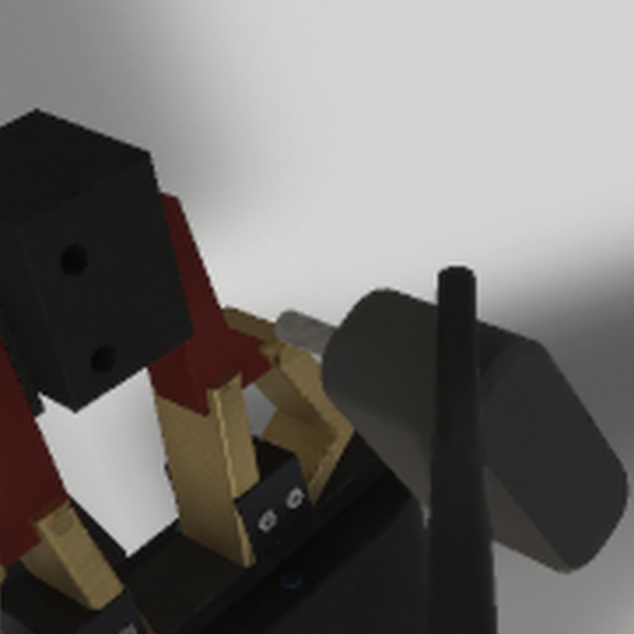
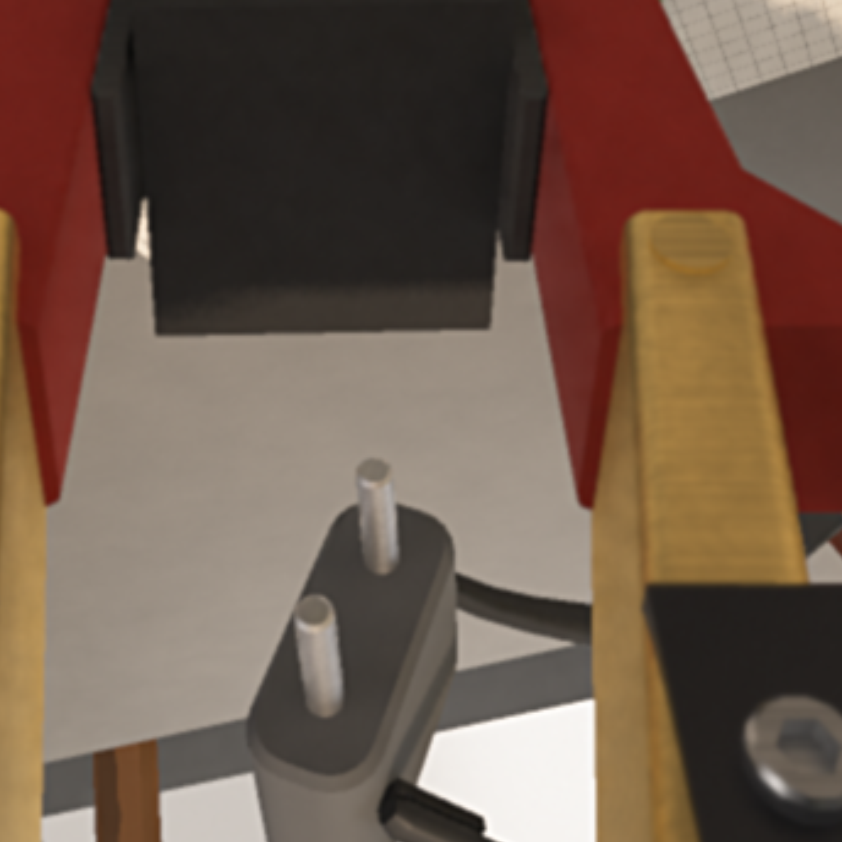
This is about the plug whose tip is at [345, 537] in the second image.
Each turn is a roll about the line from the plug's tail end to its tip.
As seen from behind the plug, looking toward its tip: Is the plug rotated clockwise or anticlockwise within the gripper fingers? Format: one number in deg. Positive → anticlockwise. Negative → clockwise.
29
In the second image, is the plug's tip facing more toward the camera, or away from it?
toward
